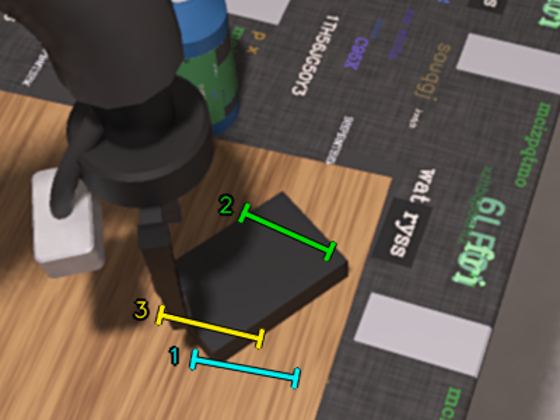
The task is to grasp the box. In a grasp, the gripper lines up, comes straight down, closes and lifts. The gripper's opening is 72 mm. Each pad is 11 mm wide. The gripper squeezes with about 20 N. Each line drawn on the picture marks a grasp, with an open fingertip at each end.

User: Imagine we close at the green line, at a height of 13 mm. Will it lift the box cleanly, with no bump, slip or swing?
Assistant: No
